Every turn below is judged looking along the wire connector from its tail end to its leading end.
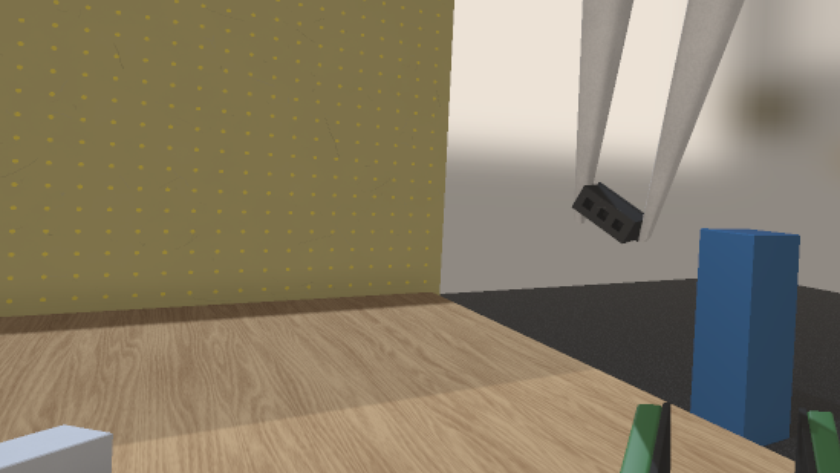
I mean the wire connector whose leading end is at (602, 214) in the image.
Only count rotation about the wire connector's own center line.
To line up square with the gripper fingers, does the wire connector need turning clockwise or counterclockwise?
Clockwise
